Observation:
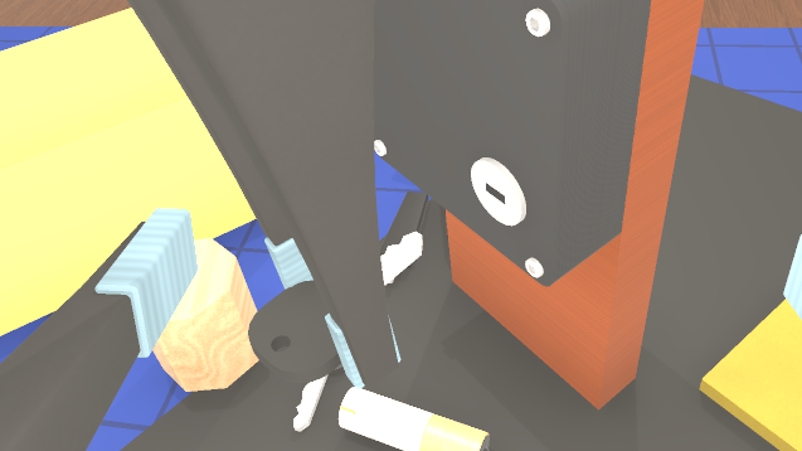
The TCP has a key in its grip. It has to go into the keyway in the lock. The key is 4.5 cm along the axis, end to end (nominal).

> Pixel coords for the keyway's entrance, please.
(495, 193)
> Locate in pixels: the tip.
(419, 237)
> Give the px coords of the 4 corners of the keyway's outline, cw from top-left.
(485, 182), (505, 196), (505, 204), (486, 190)
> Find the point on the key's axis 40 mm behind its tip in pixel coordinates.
(285, 346)
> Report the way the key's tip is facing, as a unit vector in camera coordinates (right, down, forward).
[0.69, -0.51, 0.51]
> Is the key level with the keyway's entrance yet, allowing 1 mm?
no
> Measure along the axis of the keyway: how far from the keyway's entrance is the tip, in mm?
23.8 mm
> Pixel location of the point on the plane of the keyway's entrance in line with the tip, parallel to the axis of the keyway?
(495, 188)
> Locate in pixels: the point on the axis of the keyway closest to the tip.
(420, 241)
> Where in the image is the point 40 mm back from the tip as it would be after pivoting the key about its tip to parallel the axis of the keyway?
(270, 332)
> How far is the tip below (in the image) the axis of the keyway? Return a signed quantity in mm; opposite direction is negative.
-1.0
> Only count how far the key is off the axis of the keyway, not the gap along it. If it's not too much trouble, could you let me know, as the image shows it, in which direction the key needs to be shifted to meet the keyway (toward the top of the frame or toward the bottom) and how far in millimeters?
Toward the bottom of the frame, 1.0 mm
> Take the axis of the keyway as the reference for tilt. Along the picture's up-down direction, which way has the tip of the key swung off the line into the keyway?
Upward
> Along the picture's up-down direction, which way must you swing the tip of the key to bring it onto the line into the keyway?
Downward
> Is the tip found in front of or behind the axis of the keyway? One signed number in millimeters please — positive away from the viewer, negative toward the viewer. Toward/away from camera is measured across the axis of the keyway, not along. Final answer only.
-1.1
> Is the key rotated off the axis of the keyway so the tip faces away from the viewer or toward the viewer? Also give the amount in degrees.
away, 7°
